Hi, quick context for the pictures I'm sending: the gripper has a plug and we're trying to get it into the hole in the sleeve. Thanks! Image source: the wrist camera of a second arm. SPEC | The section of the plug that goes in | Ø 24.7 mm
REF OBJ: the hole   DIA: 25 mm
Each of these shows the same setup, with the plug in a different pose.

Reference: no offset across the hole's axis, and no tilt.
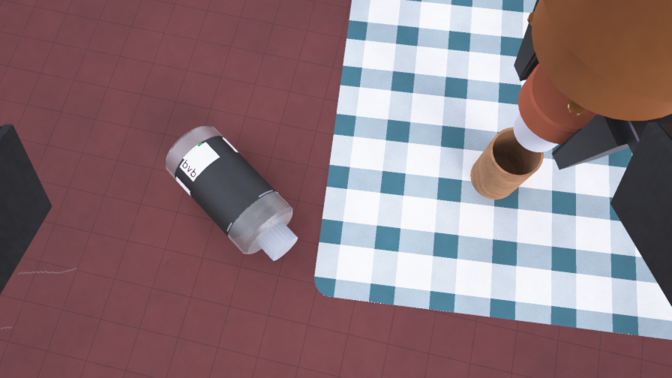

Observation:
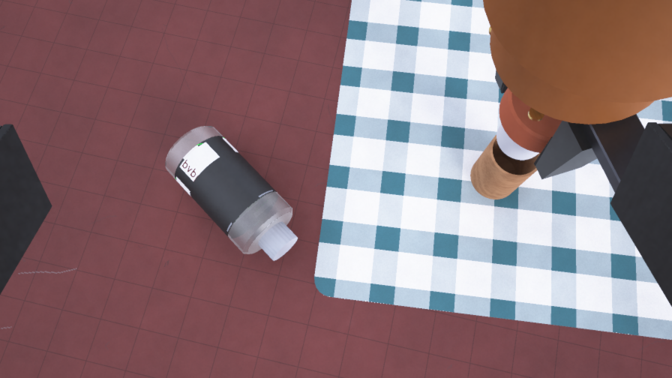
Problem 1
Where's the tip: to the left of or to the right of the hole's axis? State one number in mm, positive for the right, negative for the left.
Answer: -7.7
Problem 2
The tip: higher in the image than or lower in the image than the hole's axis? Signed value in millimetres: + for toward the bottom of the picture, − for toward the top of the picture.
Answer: 3.1
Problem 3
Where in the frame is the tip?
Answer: (519, 138)

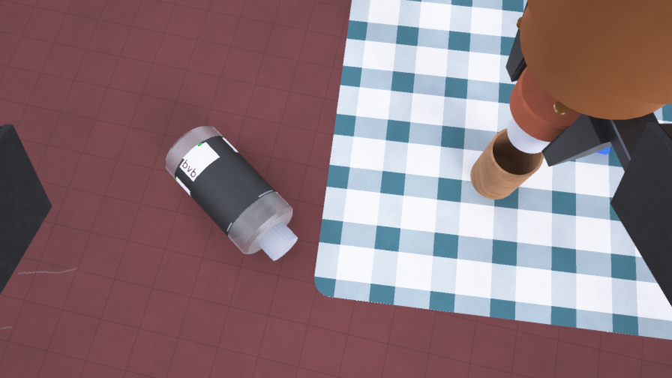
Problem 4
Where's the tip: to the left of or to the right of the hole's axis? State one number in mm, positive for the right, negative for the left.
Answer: 0.3
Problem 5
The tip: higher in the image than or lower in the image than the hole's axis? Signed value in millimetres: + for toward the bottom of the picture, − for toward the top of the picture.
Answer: -2.6
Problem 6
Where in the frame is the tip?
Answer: (529, 132)
